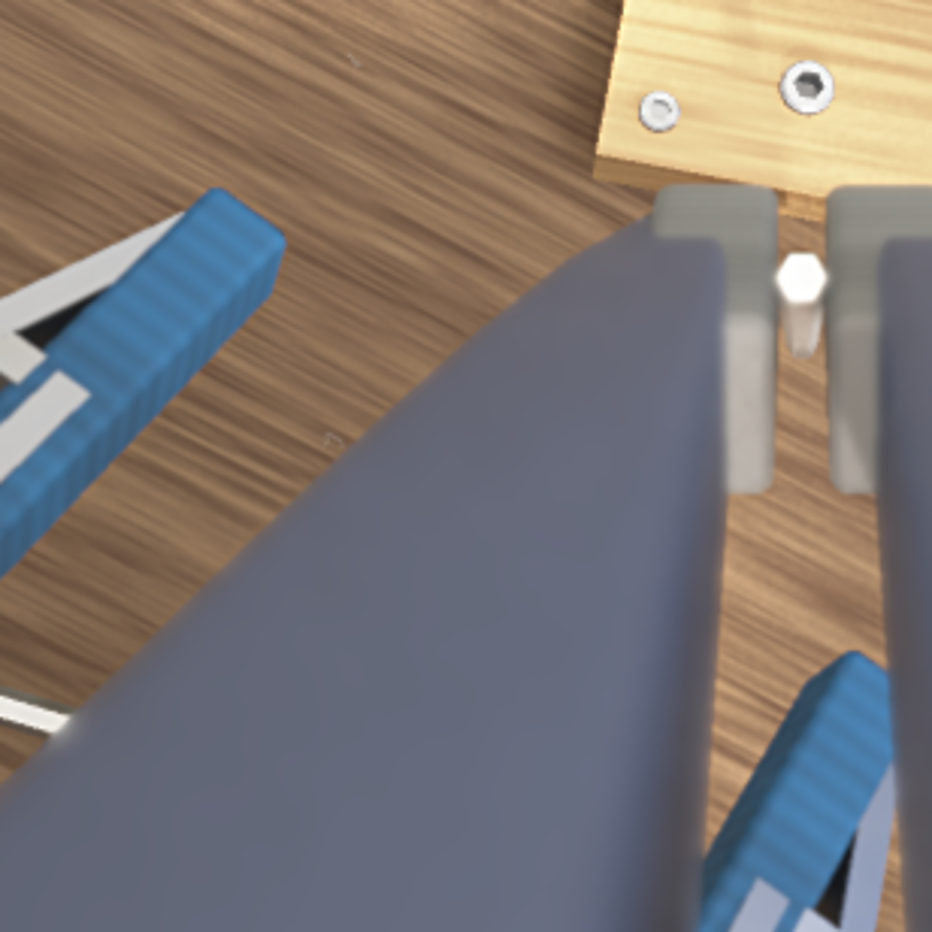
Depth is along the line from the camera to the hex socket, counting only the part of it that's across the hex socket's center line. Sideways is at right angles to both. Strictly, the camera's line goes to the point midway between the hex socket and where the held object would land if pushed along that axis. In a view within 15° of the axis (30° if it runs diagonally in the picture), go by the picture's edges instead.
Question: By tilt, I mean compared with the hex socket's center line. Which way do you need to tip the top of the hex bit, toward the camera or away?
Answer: away
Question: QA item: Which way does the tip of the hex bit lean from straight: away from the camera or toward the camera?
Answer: The tip leans 12° away from the camera.
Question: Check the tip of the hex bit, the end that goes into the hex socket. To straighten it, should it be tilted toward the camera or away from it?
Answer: Toward the camera
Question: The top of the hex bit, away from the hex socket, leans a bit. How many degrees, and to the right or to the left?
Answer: 3° to the left
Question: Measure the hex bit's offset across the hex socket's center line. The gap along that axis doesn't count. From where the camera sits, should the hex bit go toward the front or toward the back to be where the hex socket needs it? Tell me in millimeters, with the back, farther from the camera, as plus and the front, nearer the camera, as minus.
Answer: +25 mm
